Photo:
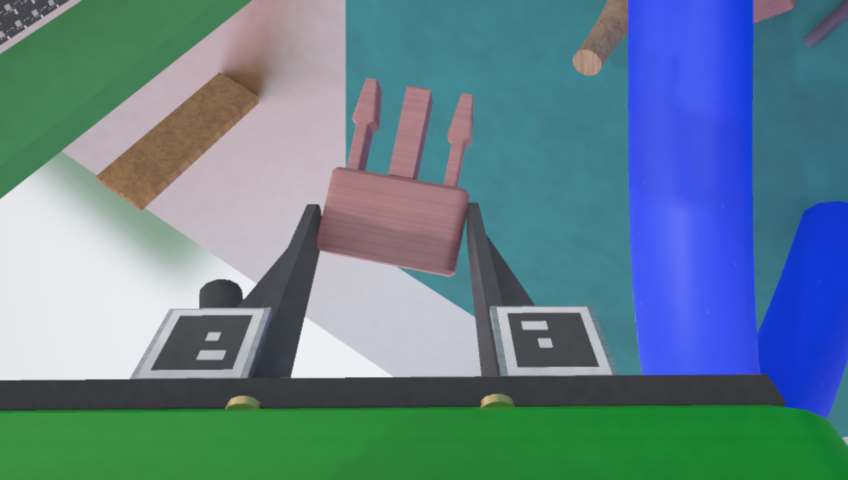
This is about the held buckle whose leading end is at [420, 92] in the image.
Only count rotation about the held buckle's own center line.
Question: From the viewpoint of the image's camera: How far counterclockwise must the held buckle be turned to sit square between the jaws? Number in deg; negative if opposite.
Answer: -5
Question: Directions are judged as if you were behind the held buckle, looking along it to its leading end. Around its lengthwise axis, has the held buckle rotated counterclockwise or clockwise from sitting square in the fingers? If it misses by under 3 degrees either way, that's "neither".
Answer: Counterclockwise
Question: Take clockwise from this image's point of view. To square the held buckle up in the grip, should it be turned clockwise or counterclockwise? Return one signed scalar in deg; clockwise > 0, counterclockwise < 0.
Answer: 5
